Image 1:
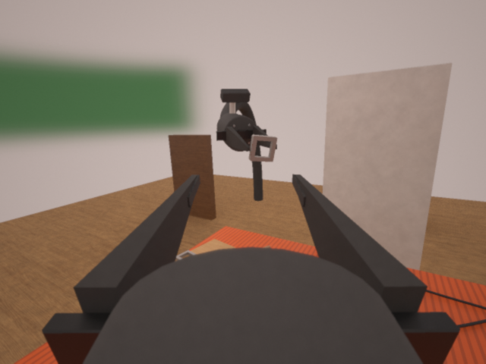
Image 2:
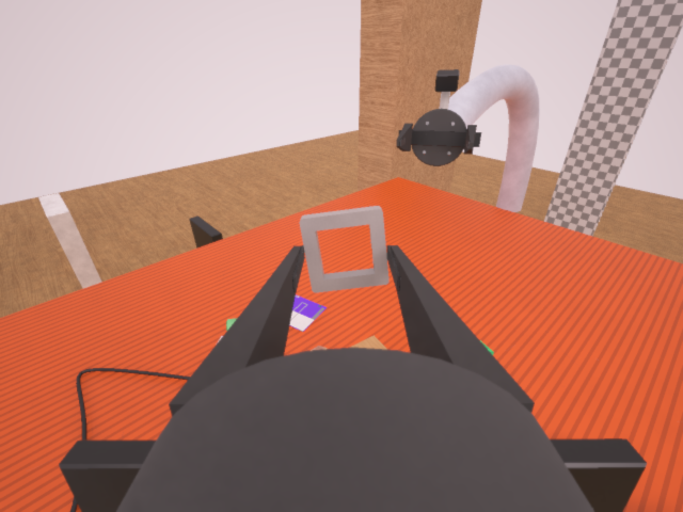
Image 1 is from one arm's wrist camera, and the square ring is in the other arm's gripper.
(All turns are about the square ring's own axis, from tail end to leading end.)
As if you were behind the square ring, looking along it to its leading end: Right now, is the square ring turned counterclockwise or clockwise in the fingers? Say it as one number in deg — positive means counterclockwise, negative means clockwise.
7
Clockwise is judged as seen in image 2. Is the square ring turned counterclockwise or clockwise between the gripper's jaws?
Counterclockwise
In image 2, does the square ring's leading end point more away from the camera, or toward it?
Away
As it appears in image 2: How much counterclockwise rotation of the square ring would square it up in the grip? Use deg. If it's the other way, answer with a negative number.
-7
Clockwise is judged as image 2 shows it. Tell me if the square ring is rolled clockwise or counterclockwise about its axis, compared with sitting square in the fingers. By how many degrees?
Counterclockwise, 7°
